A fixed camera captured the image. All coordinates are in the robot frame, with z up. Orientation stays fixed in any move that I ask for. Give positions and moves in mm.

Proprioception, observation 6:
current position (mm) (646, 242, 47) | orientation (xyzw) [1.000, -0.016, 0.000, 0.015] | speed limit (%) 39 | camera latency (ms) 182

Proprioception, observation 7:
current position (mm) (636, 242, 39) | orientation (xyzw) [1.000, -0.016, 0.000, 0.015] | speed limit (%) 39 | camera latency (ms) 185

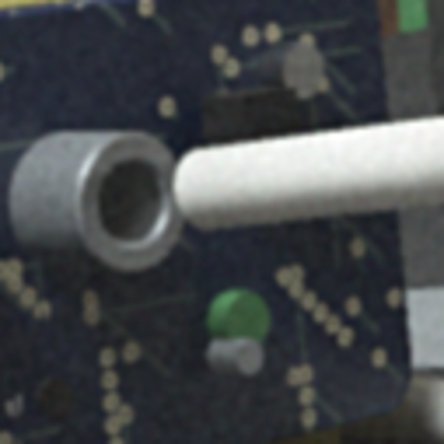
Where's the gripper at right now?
(636, 242, 39)
